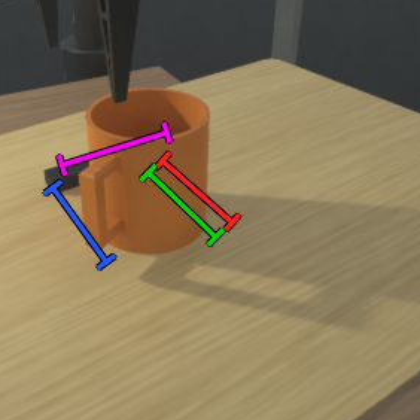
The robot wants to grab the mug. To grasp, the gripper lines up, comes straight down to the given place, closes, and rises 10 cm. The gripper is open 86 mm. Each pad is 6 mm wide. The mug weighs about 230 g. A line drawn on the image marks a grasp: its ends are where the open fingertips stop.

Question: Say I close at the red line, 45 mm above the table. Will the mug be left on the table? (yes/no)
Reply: no
